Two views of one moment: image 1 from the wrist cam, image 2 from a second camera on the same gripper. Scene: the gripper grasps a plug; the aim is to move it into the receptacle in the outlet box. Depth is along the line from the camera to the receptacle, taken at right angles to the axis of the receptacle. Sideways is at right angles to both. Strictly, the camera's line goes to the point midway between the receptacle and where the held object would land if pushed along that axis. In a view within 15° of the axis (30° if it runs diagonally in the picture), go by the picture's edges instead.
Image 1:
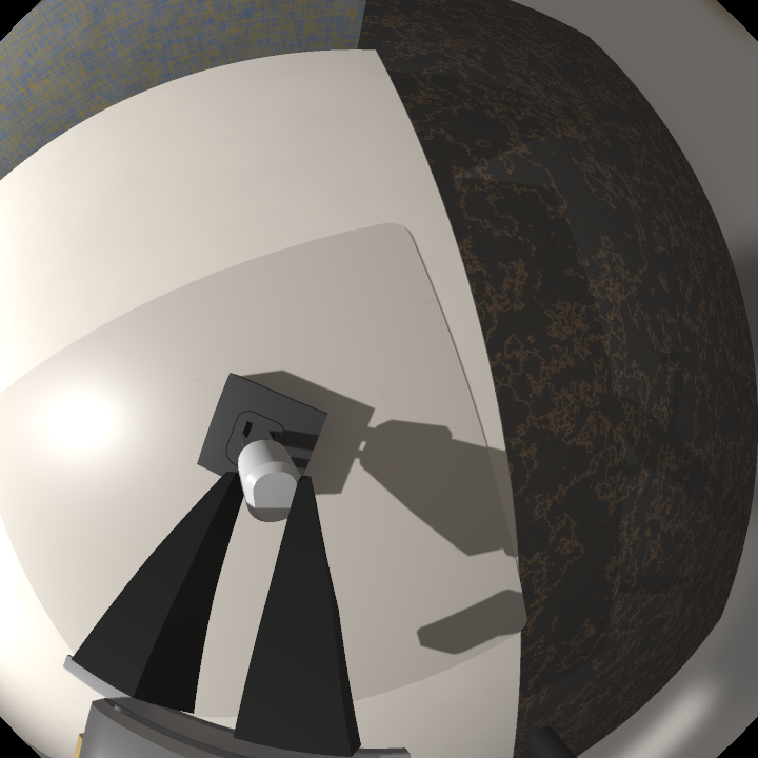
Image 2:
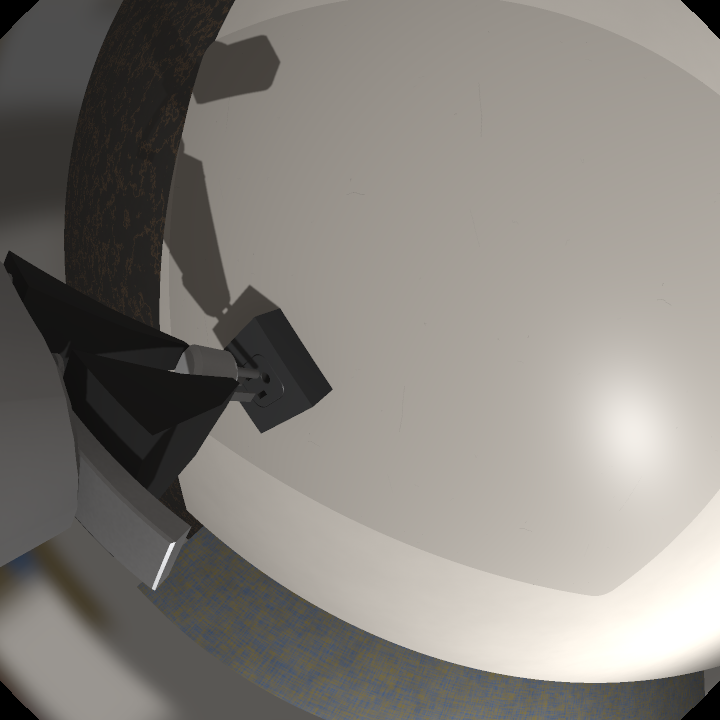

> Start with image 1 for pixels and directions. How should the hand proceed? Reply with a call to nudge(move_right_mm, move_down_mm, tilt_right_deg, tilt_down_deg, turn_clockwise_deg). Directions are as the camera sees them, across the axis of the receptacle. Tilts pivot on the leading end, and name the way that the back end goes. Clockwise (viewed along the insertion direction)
nudge(-1.6, -1.4, -21, -18, 24)
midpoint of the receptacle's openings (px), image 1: (255, 443)
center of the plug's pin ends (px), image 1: (255, 448)
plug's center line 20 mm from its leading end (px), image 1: (263, 467)
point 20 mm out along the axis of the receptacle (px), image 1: (245, 449)
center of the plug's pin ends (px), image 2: (252, 382)
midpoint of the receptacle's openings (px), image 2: (259, 382)
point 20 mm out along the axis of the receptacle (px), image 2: (235, 397)
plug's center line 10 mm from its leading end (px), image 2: (238, 380)
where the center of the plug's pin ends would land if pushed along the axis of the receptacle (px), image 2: (258, 378)
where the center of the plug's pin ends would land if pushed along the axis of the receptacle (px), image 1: (258, 446)
